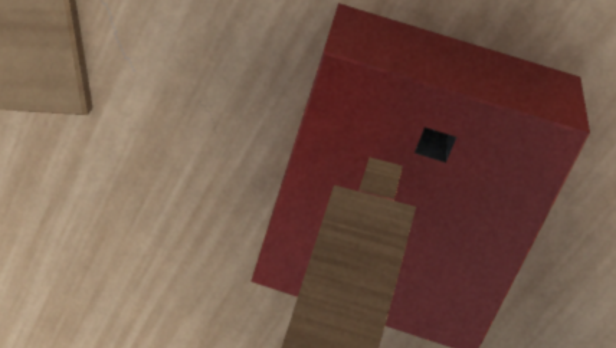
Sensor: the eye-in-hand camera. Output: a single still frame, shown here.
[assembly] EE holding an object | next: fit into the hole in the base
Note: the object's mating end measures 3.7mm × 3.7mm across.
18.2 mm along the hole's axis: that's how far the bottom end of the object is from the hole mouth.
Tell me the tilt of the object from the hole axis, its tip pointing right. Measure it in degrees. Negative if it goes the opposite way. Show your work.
Tip at [383, 174]
20 mm back along its center line: [351, 283]
If it were straight, that would be at [364, 294]
The difference has a component of 13.9 px left
At about 10.63 px/mm, that's 13.9 / 10.63 = 1.3 mm
Its back end leans asin(1.3 / 20) = 4° that way, so its tip points right
=> 4
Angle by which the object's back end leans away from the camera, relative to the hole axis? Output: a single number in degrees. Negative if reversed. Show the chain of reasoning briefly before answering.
Tip at [383, 174]
20 mm back along its center line: [351, 283]
If it were straight, that would be at [364, 294]
The difference has a component of 8.7 px closer to the camera
At about 8.0 px/mm, that's 8.7 / 8.0 = 1.1 mm
Its back end leans asin(1.1 / 20) = 3° that way, so its tip points farther from the camera
=> -3
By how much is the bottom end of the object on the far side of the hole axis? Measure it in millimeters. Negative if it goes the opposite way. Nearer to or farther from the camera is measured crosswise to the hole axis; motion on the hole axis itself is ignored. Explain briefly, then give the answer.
Tip at [383, 174], hole at [435, 145]
Gap along the axis ≈ 18.2 mm
Pushed straight in, it lands at [395, 94]
Its miss has a component of 45.5 px closer to the camera
Scale that way ≈ 6.55 px/mm
Offset = 45.5 / 6.55 = 6.9 mm
=> -6.9
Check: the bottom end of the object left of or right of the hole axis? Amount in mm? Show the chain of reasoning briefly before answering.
Tip at [383, 174], hole at [435, 145]
Gap along the axis ≈ 18.2 mm
Pushed straight in, it lands at [395, 94]
Its miss has a component of 45.2 px left
Scale that way ≈ 7.84 px/mm
Offset = 45.2 / 7.84 = 5.8 mm
=> Left, 5.8 mm
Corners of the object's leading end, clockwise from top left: [369, 156], [402, 165], [396, 192], [363, 184]
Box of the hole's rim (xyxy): [414, 127, 456, 162]
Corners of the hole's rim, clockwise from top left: [424, 127], [456, 137], [445, 162], [414, 152]
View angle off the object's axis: 32°
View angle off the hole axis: 33°
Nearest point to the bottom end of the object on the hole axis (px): [428, 230]
